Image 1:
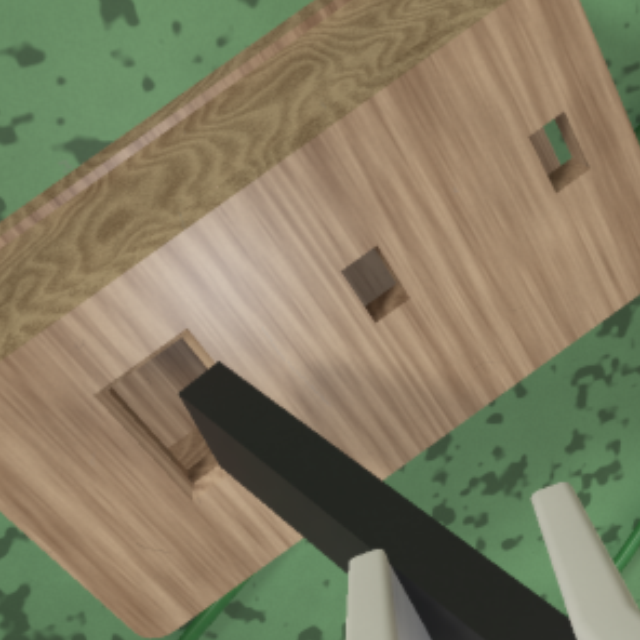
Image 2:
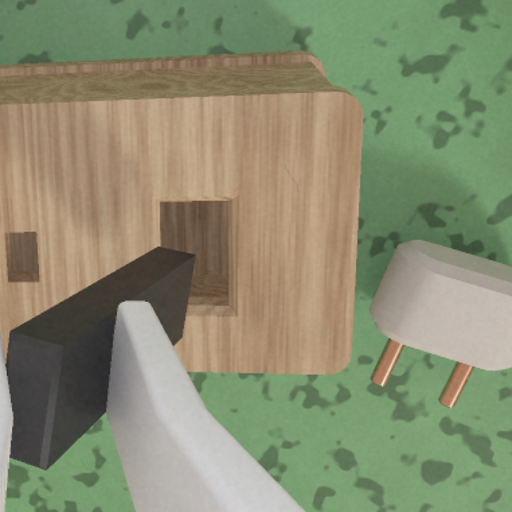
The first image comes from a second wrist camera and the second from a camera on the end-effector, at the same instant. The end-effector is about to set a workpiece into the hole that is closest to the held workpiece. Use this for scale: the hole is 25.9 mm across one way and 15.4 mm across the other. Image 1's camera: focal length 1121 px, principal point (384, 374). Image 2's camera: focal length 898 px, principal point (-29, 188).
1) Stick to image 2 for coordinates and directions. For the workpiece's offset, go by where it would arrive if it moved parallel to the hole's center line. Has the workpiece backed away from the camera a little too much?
Yes

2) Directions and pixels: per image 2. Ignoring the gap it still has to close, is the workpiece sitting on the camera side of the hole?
No

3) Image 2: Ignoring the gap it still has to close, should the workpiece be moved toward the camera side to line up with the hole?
Yes

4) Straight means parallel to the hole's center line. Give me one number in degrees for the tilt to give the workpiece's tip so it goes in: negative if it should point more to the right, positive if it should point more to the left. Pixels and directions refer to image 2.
+15°

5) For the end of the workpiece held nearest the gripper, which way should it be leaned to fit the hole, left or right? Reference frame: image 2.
right

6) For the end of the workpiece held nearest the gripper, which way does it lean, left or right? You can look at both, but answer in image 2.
left

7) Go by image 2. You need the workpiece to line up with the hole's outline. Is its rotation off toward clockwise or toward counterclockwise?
It's off toward clockwise.

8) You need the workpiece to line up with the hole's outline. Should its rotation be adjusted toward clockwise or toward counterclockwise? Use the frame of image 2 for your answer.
It should be adjusted toward counterclockwise.

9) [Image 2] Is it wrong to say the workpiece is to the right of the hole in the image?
Yes

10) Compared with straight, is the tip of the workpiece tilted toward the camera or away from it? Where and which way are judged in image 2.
The tip is tilted 13° away from the camera.
